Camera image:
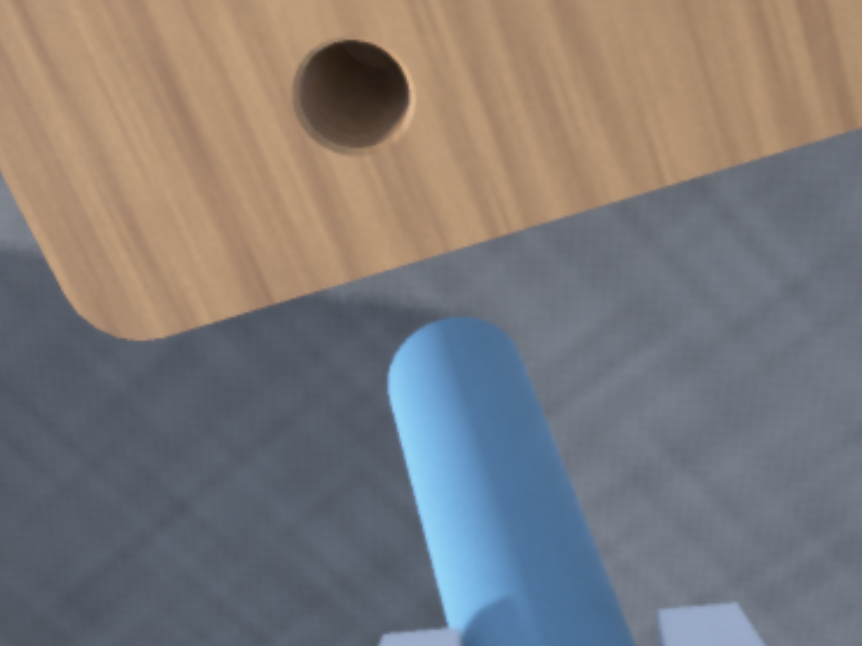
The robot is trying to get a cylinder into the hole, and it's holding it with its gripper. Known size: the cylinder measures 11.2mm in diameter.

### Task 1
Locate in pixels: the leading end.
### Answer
[456, 379]
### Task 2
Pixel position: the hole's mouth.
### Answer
[353, 97]
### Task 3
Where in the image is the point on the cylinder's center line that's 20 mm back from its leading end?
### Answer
[496, 503]
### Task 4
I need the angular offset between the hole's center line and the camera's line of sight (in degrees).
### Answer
24°
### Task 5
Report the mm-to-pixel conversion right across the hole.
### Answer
9.7
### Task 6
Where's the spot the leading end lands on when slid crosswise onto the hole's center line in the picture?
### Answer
[259, 338]
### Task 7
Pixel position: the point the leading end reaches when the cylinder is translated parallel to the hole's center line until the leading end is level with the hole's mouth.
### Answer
[510, 129]
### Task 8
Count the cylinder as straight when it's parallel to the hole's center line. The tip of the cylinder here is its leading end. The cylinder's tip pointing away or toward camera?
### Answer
away
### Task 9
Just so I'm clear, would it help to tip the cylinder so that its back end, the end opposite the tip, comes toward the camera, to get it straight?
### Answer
No
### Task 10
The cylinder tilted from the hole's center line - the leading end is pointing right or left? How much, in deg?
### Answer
Left, 13°
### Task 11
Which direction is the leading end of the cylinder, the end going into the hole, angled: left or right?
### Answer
left
